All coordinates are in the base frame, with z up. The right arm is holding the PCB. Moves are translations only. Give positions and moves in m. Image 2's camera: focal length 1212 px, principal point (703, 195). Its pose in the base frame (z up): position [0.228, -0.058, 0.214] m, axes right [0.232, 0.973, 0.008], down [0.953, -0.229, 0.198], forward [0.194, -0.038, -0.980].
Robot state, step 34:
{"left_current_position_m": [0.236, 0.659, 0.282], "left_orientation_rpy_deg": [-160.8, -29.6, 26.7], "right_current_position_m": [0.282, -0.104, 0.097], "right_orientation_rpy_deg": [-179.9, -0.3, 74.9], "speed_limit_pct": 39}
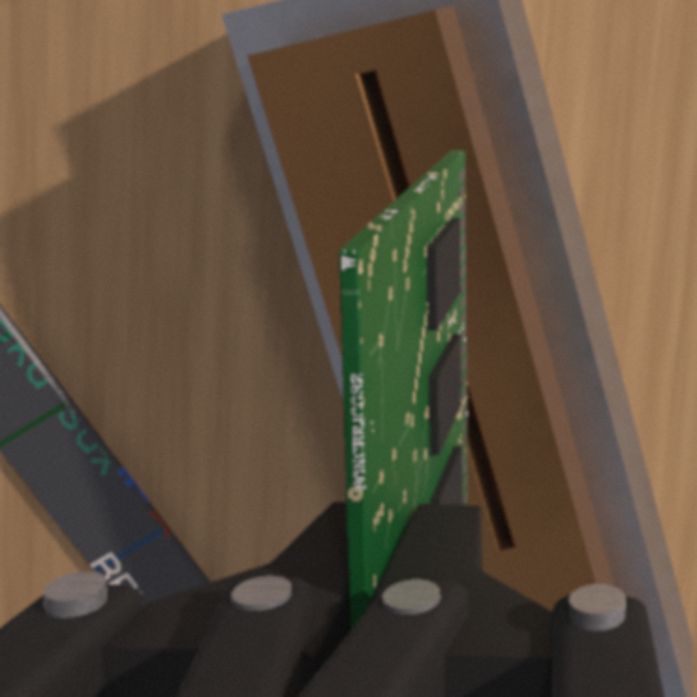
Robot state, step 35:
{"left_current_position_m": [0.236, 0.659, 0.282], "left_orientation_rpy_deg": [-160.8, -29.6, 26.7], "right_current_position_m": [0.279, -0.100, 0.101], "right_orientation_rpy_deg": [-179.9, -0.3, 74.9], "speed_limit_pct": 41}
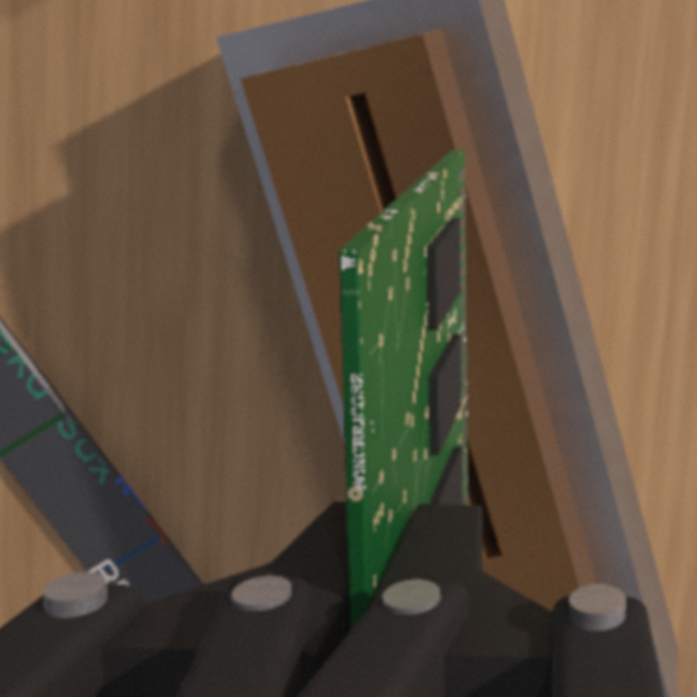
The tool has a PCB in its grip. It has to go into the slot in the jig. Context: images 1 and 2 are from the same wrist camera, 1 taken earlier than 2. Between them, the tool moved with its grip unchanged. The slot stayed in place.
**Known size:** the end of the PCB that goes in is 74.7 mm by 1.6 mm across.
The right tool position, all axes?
[0.279, -0.100, 0.101]
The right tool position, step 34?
[0.282, -0.104, 0.097]
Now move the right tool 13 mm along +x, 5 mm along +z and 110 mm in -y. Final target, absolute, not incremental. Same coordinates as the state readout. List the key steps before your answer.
Now at [0.279, -0.100, 0.101]
Move by [0.013, -0.110, 0.005]
x: 0.279 + 0.013 = 0.292
y: -0.100 - 0.110 = -0.210
z: 0.101 + 0.005 = 0.106
Final answer: [0.292, -0.210, 0.106]
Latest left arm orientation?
[-160.8, -29.6, 26.7]
